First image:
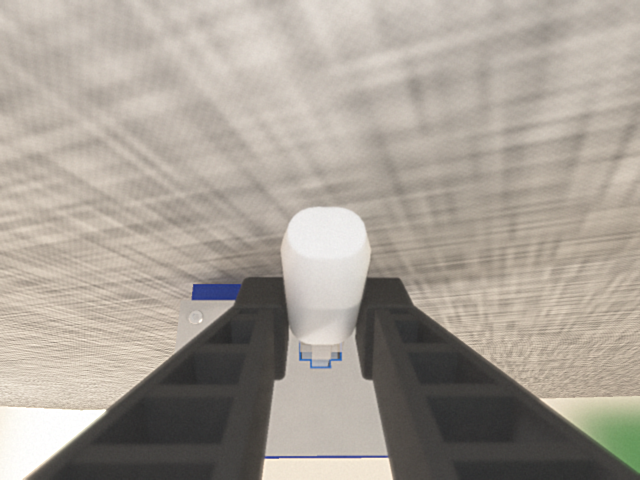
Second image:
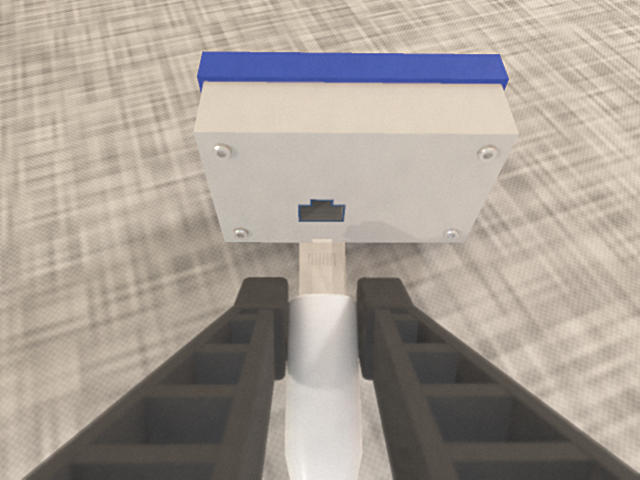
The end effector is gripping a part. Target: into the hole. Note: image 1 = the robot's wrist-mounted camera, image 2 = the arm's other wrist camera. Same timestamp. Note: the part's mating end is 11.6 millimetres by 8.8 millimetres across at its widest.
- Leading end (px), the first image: (321, 340)
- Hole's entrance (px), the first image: (320, 347)
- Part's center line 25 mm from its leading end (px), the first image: (323, 303)
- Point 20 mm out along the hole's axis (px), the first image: (321, 334)
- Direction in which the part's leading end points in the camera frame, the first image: [-0.02, 0.54, 0.84]
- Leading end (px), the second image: (321, 246)
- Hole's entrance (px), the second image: (321, 213)
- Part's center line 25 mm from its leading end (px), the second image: (322, 341)
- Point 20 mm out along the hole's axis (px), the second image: (322, 276)
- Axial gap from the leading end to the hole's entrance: 11 mm
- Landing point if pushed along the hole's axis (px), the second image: (321, 213)
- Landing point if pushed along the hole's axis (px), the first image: (320, 347)
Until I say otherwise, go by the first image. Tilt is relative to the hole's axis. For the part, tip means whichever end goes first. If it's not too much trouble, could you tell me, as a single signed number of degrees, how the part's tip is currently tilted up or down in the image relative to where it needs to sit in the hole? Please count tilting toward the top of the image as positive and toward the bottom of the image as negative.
-9°
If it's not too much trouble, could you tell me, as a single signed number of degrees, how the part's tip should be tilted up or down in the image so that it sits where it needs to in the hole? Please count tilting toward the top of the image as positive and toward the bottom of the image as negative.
+9°
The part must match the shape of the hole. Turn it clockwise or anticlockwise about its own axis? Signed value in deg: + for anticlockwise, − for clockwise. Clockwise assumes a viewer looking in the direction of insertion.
0
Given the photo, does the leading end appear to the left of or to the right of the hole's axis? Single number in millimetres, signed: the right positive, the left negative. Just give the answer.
0
